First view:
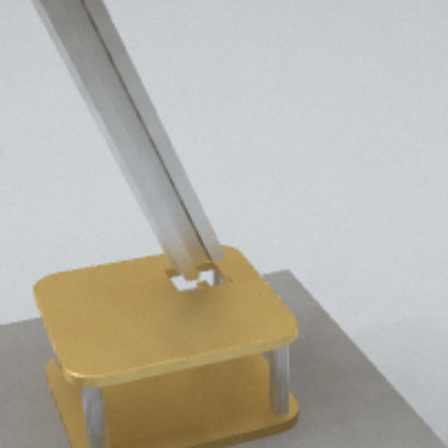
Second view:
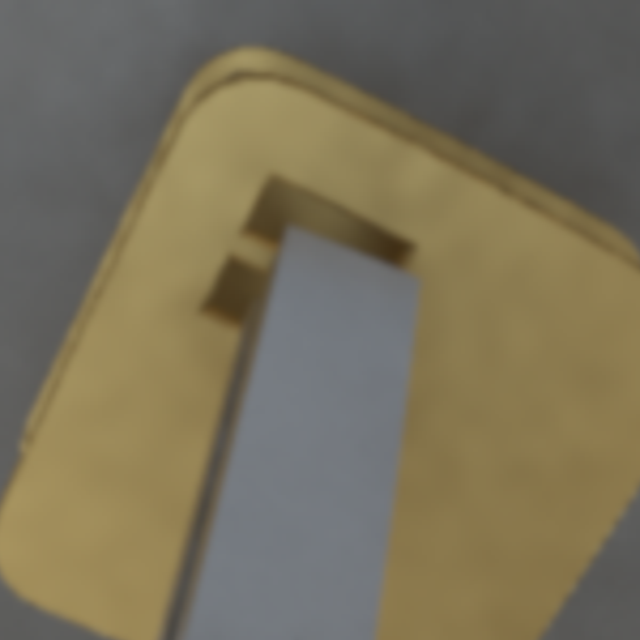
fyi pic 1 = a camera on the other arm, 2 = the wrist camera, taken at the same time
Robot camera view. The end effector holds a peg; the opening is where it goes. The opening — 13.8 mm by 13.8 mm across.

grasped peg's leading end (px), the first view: (198, 260)
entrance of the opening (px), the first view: (197, 275)
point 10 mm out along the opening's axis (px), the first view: (195, 240)
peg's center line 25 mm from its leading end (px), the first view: (158, 182)
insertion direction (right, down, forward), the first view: [0.01, 0.86, 0.51]
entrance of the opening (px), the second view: (307, 278)
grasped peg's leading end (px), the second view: (328, 303)
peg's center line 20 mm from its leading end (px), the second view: (300, 444)
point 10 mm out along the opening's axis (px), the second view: (313, 307)
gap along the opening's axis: 5 mm
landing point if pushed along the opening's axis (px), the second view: (325, 289)
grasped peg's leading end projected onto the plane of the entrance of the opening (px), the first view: (199, 278)
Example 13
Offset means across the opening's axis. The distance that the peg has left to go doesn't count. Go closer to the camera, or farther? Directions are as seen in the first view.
Farther.
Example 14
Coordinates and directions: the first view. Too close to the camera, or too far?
Too close.
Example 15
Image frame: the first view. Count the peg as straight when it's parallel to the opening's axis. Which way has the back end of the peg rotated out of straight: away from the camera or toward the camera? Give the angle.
Toward the camera, 6°
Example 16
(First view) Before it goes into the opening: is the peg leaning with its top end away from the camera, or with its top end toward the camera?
toward
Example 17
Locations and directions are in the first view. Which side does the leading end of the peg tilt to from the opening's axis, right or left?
right
